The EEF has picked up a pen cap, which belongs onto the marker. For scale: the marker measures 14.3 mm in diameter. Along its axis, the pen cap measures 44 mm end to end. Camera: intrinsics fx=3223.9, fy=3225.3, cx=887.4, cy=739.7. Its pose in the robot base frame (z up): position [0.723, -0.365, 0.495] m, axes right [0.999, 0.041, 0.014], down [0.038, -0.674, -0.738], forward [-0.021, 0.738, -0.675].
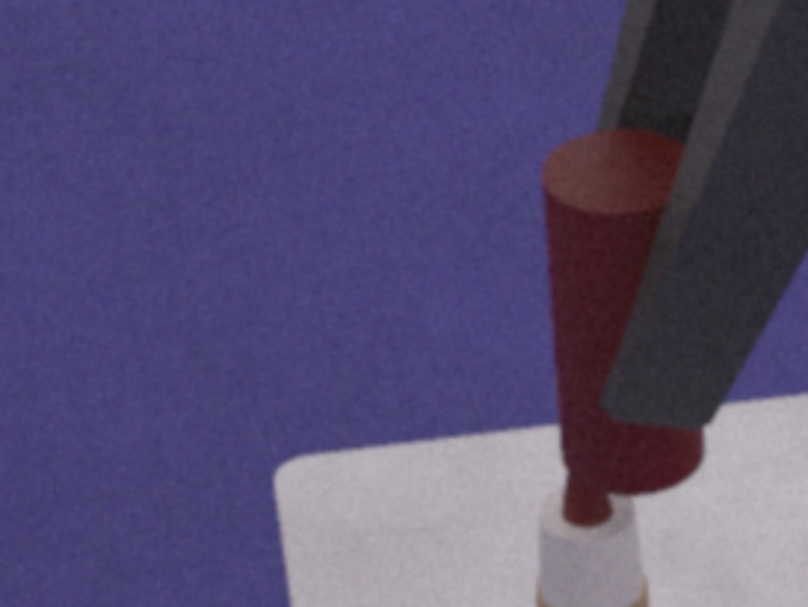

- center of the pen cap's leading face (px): (633, 453)
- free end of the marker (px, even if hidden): (584, 462)
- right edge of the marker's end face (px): (600, 461)
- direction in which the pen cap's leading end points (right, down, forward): [-0.01, 0.74, 0.67]
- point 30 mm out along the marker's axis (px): (572, 272)
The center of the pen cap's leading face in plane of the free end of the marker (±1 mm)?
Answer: yes
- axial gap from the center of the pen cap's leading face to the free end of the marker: 0 mm
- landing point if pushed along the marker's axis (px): (633, 454)
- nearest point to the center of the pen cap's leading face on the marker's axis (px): (584, 461)
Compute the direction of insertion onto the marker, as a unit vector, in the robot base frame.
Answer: [0.00, 0.00, -1.00]
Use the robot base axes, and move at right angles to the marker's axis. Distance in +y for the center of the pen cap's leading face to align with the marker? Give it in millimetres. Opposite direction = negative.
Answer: -2
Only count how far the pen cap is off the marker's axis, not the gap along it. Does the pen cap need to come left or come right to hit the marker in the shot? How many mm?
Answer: Left, 7 mm
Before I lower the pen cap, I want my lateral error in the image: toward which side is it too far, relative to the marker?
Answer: The right.
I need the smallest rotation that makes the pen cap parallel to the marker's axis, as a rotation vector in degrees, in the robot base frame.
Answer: [0, 0, 0]
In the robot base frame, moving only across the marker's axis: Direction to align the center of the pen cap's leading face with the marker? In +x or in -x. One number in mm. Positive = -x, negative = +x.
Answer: +6
